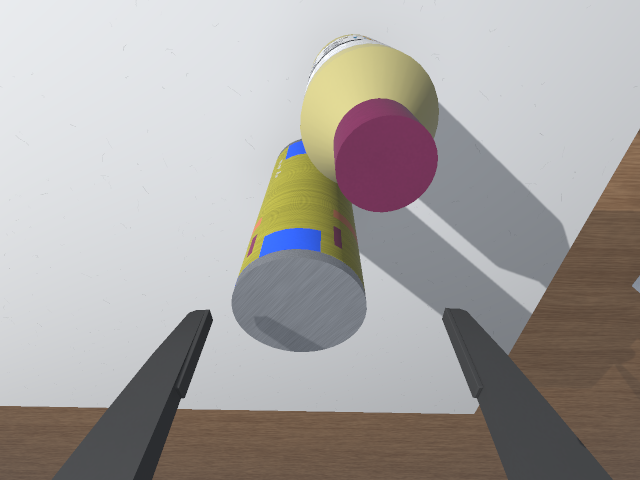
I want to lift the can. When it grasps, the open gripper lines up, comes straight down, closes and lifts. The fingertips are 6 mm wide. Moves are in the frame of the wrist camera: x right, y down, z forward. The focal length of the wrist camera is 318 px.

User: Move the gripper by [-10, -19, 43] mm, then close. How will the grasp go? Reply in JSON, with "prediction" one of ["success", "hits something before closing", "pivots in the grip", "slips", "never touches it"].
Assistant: {"prediction": "success"}

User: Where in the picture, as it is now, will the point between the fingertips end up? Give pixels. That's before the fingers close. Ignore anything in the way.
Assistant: [304, 253]
